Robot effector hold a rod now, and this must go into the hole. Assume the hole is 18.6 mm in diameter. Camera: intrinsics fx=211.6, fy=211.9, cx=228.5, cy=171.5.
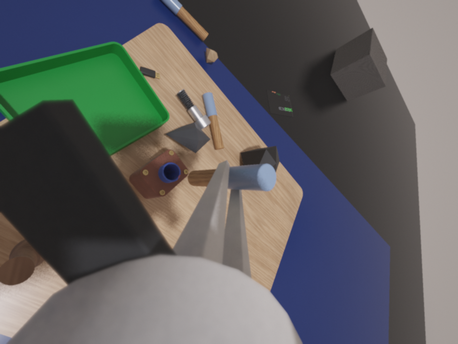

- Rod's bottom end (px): [194, 178]
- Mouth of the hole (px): [171, 172]
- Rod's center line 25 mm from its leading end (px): [208, 178]
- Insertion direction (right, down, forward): [-0.62, 0.15, 0.77]
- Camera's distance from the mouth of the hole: 24.5 cm
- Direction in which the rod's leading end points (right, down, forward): [-0.61, 0.03, 0.79]
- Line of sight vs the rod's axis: 28 degrees
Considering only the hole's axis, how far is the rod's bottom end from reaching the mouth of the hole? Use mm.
Can't tell exactly from this far: about 26 to 52 mm. A closer look would settle it.
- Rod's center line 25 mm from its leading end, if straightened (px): [208, 174]
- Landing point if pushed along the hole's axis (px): [175, 183]
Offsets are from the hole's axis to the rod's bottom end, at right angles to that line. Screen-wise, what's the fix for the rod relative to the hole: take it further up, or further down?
Take it further up on the screen.
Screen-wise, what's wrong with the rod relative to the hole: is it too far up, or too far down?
It's too far down on the screen.
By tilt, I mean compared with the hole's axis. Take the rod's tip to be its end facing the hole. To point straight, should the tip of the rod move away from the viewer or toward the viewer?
toward
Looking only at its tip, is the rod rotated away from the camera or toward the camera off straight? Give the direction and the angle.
Away from the camera, 3°
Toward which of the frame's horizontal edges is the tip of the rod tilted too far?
Toward the top edge
